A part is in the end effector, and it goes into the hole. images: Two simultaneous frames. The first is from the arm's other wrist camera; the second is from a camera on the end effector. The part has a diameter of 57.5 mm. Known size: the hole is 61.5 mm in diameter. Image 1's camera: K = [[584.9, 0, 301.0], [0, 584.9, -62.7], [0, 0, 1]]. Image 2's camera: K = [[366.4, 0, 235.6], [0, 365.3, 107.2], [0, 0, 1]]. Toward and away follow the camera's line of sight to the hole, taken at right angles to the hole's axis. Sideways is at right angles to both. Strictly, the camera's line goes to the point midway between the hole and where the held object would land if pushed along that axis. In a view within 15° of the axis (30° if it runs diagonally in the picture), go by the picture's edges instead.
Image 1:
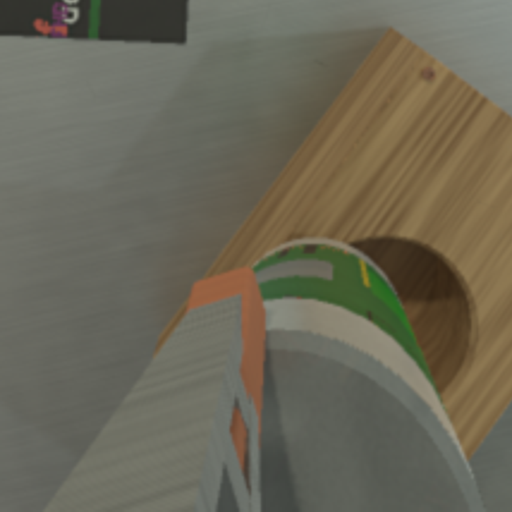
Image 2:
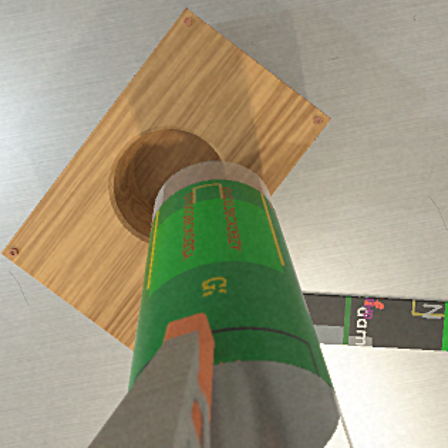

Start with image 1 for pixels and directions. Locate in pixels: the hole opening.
[383, 332]
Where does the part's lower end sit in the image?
[316, 339]
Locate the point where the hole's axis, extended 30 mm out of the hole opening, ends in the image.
[404, 401]
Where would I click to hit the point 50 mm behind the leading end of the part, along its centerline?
[307, 400]
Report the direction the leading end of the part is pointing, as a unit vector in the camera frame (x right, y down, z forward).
[0.06, 0.36, 0.93]
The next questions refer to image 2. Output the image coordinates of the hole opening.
[169, 186]
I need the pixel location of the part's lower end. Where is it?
[213, 208]
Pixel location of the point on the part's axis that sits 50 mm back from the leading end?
[221, 294]
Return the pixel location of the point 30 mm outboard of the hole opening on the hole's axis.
[157, 203]
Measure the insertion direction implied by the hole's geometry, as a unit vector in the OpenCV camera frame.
[0.00, -0.03, 1.00]
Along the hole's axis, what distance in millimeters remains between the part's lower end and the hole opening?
13.5 mm
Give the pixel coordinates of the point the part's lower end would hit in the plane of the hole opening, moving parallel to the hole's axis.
[215, 200]
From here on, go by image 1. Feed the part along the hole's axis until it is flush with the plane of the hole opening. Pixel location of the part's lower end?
[312, 312]
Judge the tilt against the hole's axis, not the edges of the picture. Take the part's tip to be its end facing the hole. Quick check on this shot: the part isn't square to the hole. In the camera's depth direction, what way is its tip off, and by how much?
Away from the camera, 22°
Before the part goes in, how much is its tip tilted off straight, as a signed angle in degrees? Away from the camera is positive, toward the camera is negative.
+22°
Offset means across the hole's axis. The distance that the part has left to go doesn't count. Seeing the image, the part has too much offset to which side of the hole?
The left
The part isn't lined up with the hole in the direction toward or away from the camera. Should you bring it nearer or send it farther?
Farther
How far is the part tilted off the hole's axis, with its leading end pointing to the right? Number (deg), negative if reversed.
2
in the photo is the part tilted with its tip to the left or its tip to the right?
right
